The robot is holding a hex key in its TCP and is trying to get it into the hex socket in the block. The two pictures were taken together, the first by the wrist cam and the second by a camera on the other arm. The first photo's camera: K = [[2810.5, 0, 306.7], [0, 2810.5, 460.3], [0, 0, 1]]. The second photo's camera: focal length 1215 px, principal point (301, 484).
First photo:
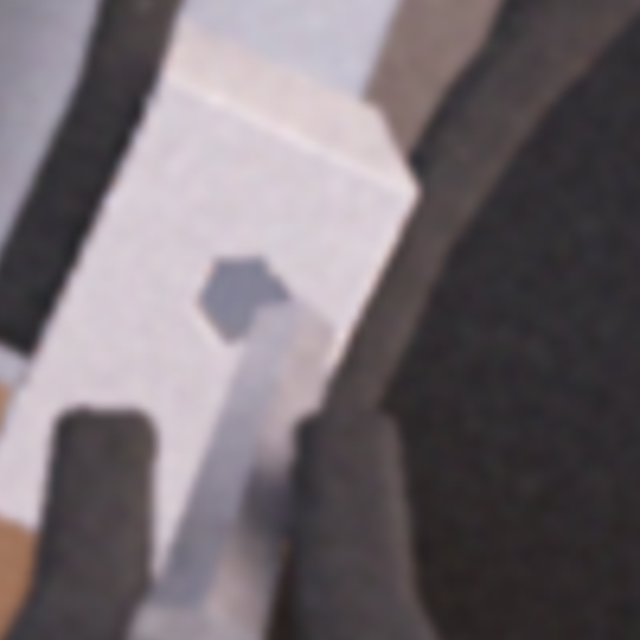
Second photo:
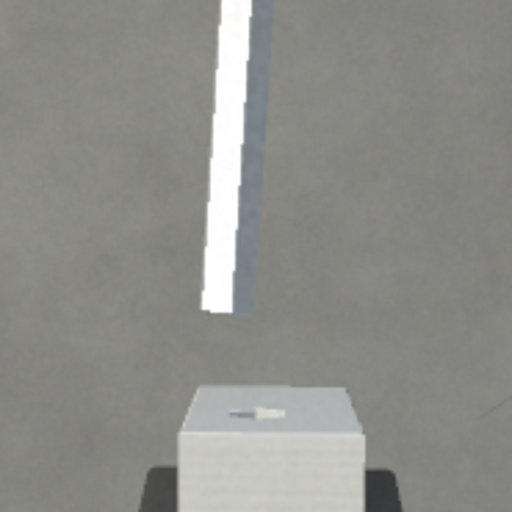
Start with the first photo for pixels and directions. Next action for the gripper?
Swing the hex key's rear end 5.3° right and 3.2° toward the top of the picture, pivoting on its tip. Roll it 10.0° clockwise, as seen from its rear end. Move the hex key 3 mm left and 1 mm toward the top of the picture. Then guide it straight in.
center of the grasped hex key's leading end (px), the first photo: (292, 340)
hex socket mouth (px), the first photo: (241, 301)
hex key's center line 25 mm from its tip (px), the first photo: (255, 458)
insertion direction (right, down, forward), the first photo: [-0.02, -0.22, 0.97]
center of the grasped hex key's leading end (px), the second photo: (226, 315)
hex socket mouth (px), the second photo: (256, 413)
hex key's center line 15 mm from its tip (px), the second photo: (236, 155)
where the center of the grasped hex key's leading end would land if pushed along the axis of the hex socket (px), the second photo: (225, 414)
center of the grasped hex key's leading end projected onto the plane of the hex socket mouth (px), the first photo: (289, 312)

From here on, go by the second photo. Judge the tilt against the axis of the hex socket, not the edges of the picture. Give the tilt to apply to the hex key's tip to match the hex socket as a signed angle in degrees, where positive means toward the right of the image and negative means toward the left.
+3.6°

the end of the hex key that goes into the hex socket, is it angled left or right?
left
